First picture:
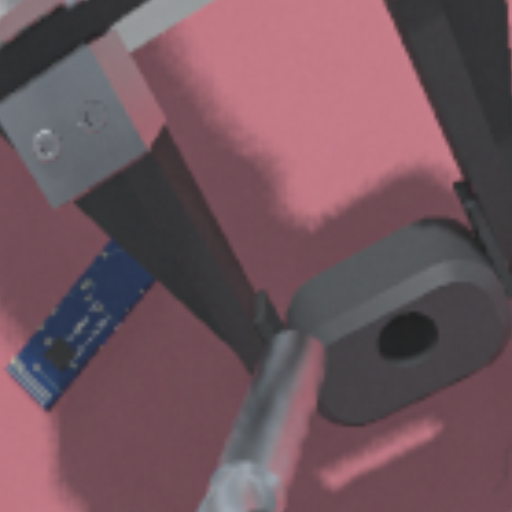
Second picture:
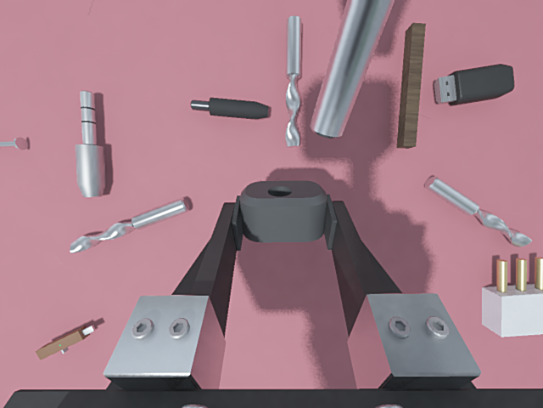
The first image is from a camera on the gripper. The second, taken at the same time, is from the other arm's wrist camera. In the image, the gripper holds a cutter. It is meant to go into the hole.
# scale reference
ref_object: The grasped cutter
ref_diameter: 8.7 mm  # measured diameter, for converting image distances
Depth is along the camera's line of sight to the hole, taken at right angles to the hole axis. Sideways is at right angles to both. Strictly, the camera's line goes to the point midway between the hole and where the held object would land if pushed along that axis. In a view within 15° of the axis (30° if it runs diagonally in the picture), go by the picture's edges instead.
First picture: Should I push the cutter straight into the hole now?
Not yet. Swing the cutter's back end 15° right and 6° to the far side, pivoting on its leading end. Move the cutter 15.8 mm right and 19.4 mm to the far side. Then guide it straight in.

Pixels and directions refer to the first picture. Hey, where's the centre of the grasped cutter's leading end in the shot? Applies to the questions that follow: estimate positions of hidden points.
(296, 357)

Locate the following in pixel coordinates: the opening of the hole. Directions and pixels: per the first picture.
(407, 340)

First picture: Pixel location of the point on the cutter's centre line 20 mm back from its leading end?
(266, 440)

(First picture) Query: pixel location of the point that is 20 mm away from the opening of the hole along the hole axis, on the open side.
(433, 408)

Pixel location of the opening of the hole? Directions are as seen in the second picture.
(279, 191)

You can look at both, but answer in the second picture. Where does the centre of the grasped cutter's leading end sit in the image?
(324, 132)

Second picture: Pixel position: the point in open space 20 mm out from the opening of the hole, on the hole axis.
(279, 140)

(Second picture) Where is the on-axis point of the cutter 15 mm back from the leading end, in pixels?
(346, 69)

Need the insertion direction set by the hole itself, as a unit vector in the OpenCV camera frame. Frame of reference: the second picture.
[0.02, 0.89, 0.46]

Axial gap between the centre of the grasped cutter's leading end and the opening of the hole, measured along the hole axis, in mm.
27.0 mm

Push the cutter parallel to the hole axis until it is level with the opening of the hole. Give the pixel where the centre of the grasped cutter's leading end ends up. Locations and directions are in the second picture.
(318, 220)

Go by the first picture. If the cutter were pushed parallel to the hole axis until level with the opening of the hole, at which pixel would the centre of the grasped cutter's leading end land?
(277, 266)
